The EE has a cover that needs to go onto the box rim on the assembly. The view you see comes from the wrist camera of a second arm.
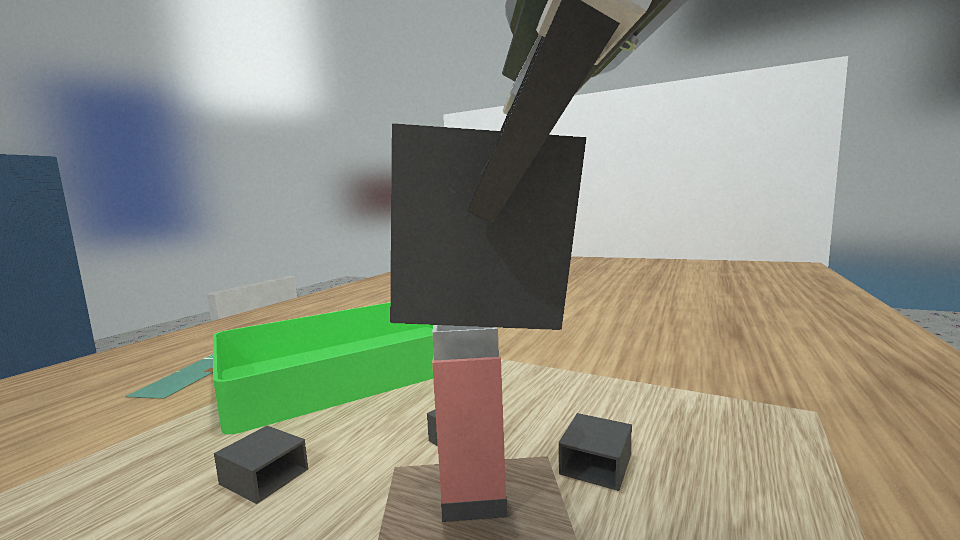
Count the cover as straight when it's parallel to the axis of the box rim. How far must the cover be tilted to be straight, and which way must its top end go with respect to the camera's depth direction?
7 degrees, top end away from the camera

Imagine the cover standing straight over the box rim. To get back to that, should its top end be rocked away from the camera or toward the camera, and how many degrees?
Away from the camera, 7 degrees.

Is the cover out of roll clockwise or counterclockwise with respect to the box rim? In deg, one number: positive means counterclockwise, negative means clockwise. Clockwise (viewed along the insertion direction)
0

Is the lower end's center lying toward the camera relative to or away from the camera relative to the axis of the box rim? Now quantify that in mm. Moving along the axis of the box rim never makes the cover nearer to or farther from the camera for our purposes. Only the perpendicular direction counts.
89 mm toward

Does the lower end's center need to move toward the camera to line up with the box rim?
no

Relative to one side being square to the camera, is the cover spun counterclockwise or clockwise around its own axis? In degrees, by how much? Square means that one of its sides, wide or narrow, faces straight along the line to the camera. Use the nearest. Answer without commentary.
4 degrees counterclockwise

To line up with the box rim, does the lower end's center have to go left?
yes
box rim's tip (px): (464, 325)
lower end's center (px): (474, 308)
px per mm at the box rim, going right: 2.4
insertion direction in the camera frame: [0.04, 0.98, 0.17]
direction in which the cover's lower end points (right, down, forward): [-0.07, 0.96, 0.28]
